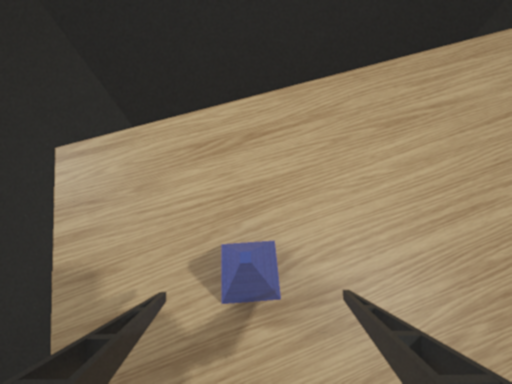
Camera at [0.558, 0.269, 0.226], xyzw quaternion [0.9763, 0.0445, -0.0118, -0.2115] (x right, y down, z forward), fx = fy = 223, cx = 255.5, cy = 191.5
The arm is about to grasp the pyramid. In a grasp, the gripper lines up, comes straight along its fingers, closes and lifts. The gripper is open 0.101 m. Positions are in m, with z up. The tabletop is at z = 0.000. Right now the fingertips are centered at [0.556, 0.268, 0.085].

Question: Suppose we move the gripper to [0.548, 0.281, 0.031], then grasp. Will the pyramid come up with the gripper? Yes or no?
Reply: Yes

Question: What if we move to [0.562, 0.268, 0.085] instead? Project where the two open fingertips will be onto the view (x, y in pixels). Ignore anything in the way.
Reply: [175, 297] and [351, 295]

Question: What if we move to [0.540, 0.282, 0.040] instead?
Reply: [171, 274] and [300, 272]
